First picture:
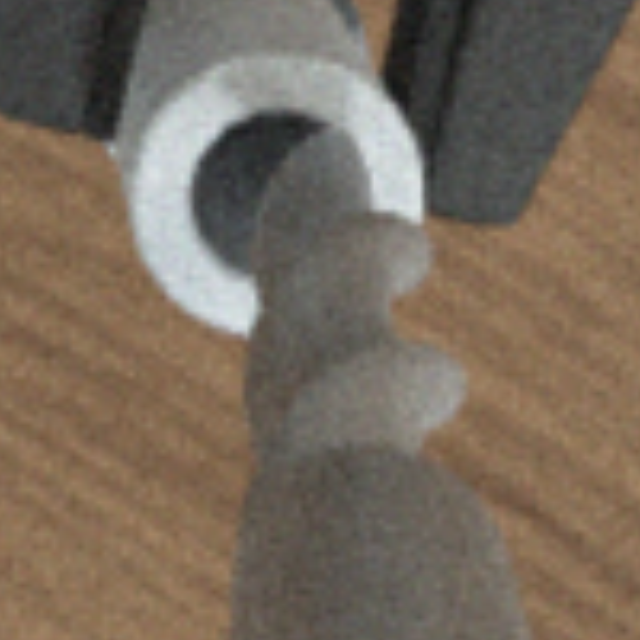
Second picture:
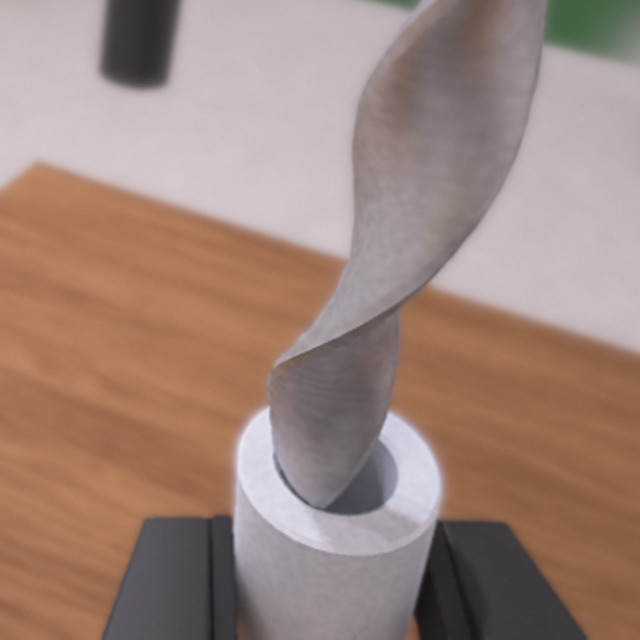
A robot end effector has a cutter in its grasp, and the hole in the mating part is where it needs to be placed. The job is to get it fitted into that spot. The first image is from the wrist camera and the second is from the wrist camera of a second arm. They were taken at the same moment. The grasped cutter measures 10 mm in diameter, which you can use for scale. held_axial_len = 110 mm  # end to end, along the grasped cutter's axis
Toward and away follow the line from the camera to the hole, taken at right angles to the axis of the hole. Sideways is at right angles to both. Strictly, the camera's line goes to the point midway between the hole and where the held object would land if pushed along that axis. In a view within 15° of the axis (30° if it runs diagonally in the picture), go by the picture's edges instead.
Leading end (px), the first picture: x=336, y=208
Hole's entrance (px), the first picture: x=277, y=198
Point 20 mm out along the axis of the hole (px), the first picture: x=331, y=329
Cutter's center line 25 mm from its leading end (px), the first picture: x=346, y=317
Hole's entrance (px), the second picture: x=337, y=460
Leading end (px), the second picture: x=301, y=457
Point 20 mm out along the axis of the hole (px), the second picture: x=365, y=271
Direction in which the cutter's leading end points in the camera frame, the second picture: [-0.17, 0.81, 0.56]
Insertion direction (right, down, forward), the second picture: [0.00, 0.87, 0.48]
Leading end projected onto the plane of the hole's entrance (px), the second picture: x=300, y=464
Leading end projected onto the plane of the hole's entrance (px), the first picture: x=333, y=202

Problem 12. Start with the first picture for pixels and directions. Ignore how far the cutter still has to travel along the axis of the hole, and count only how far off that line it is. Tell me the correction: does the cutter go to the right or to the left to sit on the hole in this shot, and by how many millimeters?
To the left, 3.0 millimeters

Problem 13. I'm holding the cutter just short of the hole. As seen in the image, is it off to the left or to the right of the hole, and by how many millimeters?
To the right, 3.0 mm

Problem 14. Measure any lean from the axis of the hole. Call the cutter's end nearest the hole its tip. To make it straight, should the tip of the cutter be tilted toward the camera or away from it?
The tip should be tilted 10.1° toward the camera.

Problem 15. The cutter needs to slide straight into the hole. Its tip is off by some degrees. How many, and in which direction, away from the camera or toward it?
10.1 degrees, away from the camera.

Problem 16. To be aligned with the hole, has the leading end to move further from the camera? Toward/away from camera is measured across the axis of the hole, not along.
No

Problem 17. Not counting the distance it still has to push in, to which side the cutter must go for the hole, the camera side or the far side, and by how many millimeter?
To the camera side, 1.6 mm.

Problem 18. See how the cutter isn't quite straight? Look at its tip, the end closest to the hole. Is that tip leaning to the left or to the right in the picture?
Right
